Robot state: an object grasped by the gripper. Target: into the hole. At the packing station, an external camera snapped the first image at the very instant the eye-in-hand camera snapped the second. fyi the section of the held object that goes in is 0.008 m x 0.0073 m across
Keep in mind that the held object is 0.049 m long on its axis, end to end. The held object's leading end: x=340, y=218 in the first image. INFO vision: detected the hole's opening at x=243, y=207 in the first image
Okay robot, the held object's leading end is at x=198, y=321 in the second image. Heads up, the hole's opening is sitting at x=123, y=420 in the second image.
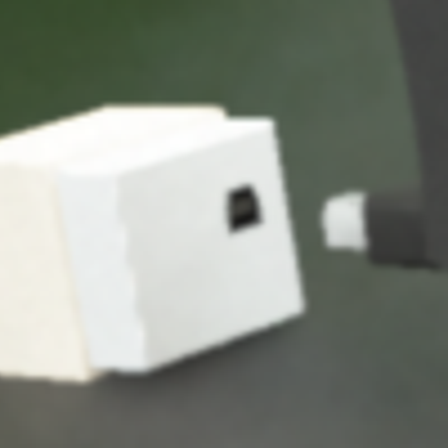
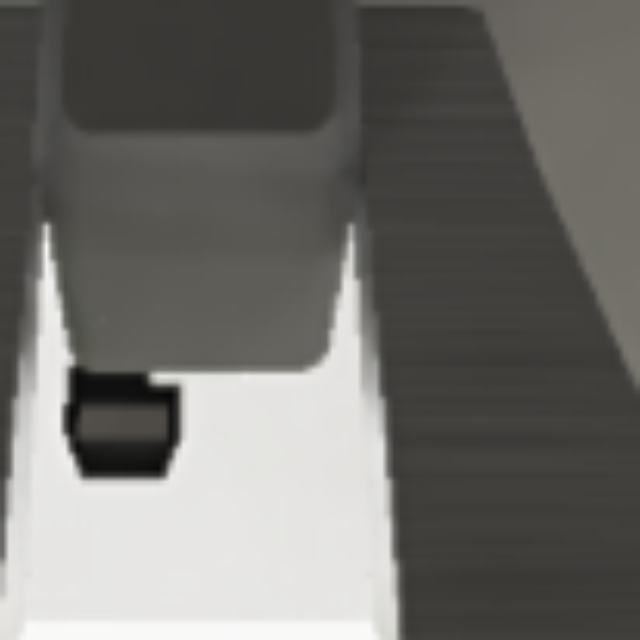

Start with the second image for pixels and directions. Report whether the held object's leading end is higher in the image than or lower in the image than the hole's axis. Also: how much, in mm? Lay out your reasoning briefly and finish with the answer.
Tip at x=198, y=321, hole at x=123, y=420
Gap along the axis ≈ 29.7 mm
Pushed straight in, it lands at x=193, y=418
Its miss has a component of 2.5 px up in the image
Scale that way ≈ 14.9 px/mm
Offset = 2.5 / 14.9 = 0.2 mm
Answer: 0.2 mm higher

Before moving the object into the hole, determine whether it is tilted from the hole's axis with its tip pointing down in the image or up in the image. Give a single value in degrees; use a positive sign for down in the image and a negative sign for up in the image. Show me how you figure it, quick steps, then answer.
Tip at x=198, y=321
30 mm back along its center line: x=198, y=164
If it were straight, that would be at x=206, y=182
The difference has a component of 17.8 px up in the image
At about 19.92 px/mm, that's 17.8 / 19.92 = 0.9 mm
Its back end leans asin(0.9 / 30) = 2° that way, so its tip points down in the image
Answer: 2

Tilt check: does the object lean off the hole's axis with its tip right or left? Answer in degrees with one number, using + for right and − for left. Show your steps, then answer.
Tip at x=198, y=321
30 mm back along its center line: x=198, y=164
If it were straight, that would be at x=206, y=182
The difference has a component of 7.2 px left
At about 19.85 px/mm, that's 7.2 / 19.85 = 0.4 mm
Its back end leans asin(0.4 / 30) = 1° that way, so its tip points right
Answer: 1

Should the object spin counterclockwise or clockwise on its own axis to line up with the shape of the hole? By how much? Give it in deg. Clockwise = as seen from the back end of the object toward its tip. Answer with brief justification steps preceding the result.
Across its tip, its midline runs from x=132, y=321 to x=264, y=321
Matched to the hole, that would run from x=132, y=321 to x=264, y=321
So it's rolled about 0°
Answer: 0°
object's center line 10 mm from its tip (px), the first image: x=382, y=221
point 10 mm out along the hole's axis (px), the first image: x=281, y=208
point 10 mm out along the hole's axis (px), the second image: x=121, y=391
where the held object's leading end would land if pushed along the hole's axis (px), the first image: x=223, y=215
